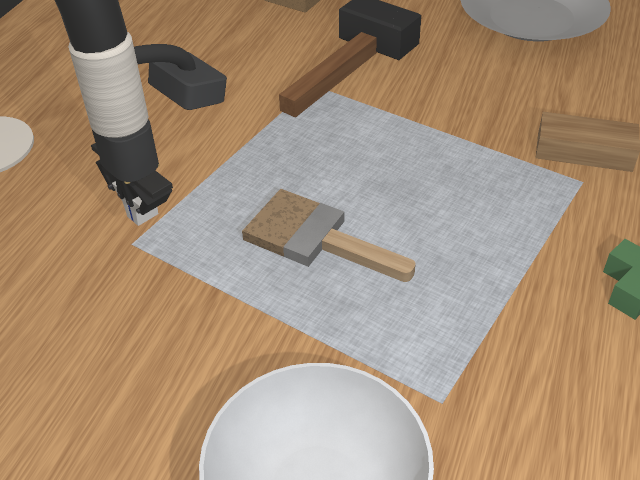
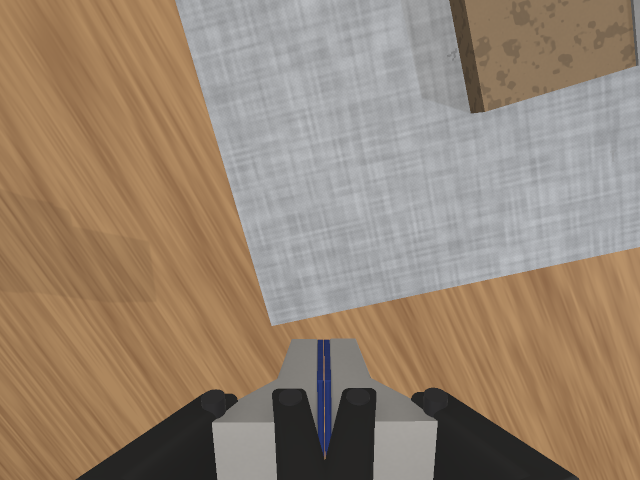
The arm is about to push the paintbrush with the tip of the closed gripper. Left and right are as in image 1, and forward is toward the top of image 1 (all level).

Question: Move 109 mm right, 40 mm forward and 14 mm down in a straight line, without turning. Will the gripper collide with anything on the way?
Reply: No
